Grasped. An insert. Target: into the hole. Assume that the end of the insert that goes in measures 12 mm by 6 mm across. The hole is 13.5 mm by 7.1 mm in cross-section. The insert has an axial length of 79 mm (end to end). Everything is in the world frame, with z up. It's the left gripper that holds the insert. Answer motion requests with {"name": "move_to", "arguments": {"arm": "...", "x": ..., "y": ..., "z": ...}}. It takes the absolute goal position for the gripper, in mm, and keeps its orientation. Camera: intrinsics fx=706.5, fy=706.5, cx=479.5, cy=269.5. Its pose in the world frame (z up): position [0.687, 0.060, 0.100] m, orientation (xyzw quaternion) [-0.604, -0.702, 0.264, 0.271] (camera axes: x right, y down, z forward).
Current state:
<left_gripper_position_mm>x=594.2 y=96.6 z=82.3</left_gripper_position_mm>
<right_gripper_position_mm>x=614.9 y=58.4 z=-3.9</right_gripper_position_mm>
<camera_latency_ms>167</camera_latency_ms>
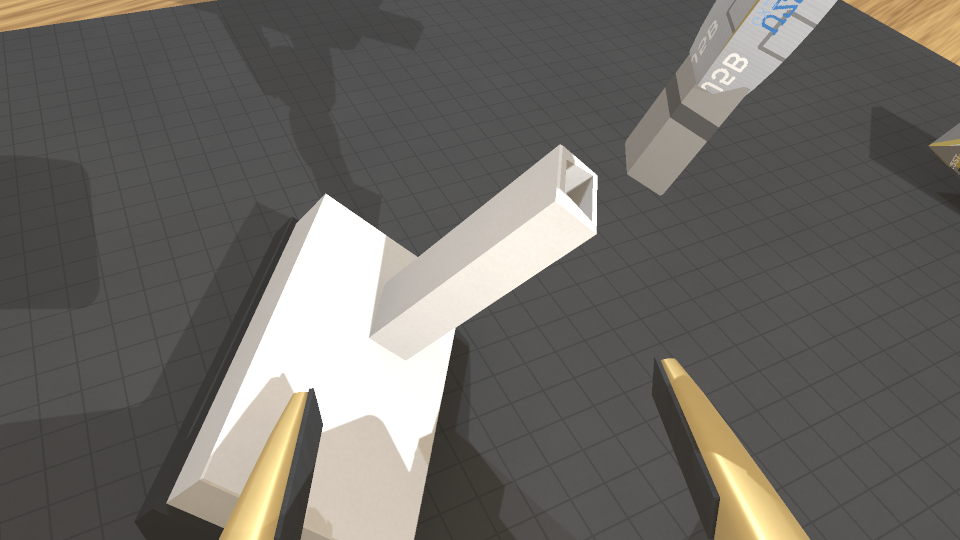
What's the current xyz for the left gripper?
x=594.2 y=96.6 z=82.3
